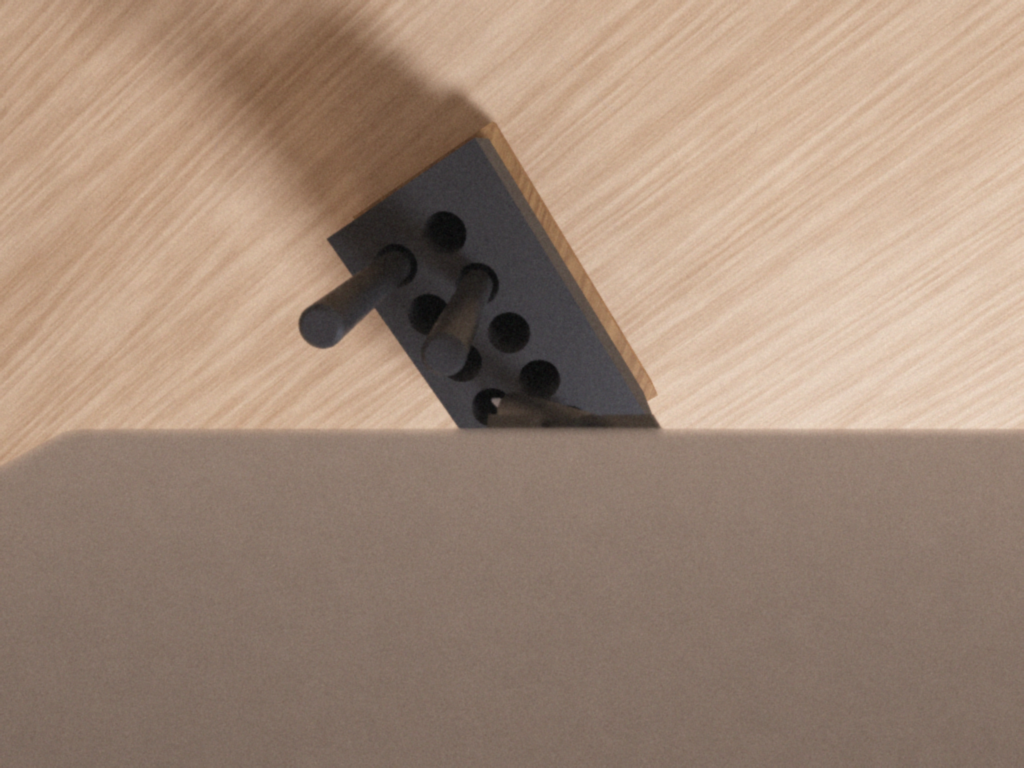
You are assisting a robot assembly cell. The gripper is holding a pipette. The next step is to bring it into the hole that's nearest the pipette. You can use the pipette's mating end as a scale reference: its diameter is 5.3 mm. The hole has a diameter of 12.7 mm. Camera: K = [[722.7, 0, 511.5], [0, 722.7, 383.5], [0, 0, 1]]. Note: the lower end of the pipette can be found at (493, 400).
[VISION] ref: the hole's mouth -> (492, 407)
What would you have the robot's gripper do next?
Swing the pipette's tail end 7° left and 18° to the far side, pivoting on its leading end. Shift the pipette 3 mm to the far side. Then push it straight in.
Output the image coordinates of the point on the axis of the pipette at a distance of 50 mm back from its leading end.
(518, 411)
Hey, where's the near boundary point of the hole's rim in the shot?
(495, 388)
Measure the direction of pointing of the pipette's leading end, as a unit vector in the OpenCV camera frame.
[-0.14, -0.03, 0.99]
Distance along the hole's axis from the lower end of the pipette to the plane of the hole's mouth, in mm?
1 mm
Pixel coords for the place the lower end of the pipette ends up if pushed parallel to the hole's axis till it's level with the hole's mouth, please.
(493, 398)
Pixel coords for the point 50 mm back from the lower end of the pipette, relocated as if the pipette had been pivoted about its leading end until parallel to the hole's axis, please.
(478, 470)
